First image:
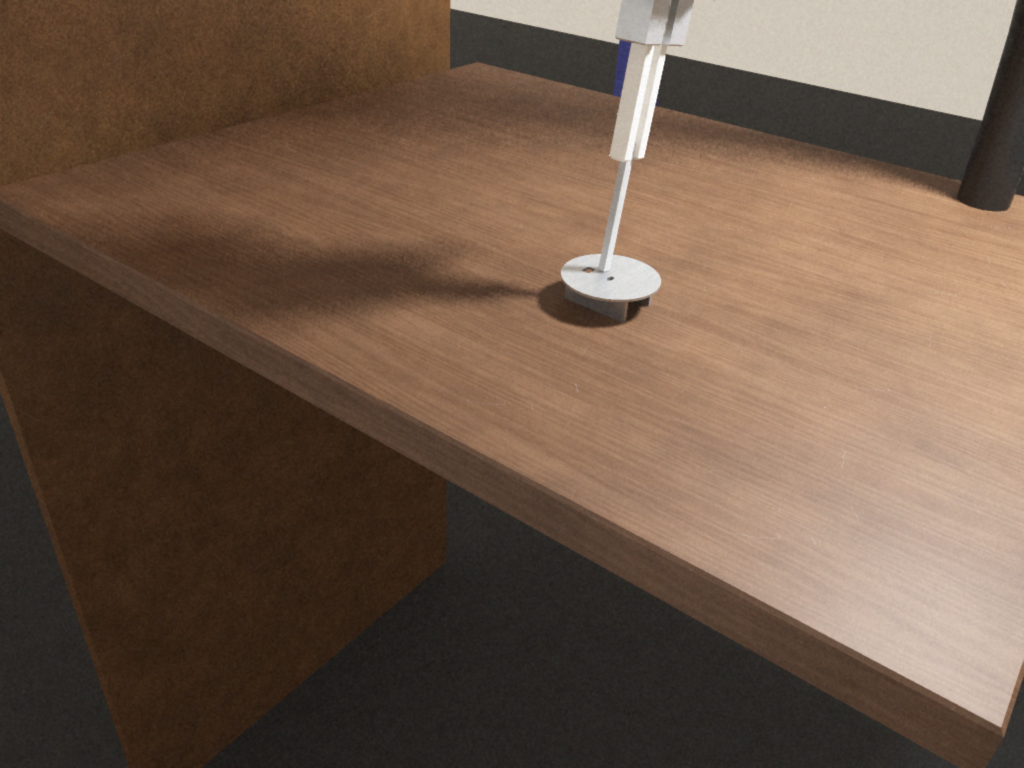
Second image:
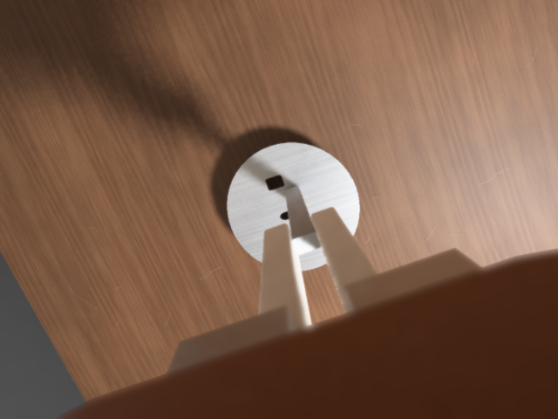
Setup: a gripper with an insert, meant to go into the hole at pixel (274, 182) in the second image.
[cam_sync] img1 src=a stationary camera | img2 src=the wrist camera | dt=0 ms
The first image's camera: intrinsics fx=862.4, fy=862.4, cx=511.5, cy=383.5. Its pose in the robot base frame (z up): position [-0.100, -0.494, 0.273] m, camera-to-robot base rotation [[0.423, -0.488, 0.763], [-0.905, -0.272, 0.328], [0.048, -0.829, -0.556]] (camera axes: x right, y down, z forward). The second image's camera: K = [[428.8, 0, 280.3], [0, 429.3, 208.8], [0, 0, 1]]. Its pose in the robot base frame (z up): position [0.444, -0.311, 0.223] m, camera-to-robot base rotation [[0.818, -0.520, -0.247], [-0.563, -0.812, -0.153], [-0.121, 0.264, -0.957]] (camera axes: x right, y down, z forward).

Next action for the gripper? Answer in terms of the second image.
Swing the insert's back end 8° to the left and 3° toward the bottom of the picture, pivoting on its tip. Shift the insert 9.1 mm to the left and 4.6 mm toward the top of the picture. Then slide it straight in.
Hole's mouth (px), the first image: (588, 270)
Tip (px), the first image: (603, 269)
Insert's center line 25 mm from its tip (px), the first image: (611, 233)
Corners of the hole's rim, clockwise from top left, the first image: (581, 270), (588, 266), (596, 269), (588, 273)
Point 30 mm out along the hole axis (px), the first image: (593, 228)
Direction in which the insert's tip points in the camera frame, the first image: [-0.14, 0.88, 0.45]
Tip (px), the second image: (293, 192)
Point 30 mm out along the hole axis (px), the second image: (265, 197)
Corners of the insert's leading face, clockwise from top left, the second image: (284, 190), (298, 185), (302, 195), (287, 200)
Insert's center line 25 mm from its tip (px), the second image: (295, 203)
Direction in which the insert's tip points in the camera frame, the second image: [-0.02, -0.22, 0.98]
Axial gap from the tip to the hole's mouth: 0.7 mm
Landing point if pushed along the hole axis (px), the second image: (293, 192)
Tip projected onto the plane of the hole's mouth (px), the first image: (603, 270)
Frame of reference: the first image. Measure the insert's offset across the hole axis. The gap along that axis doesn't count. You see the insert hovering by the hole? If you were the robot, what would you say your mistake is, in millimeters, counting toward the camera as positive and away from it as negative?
-1.9 mm
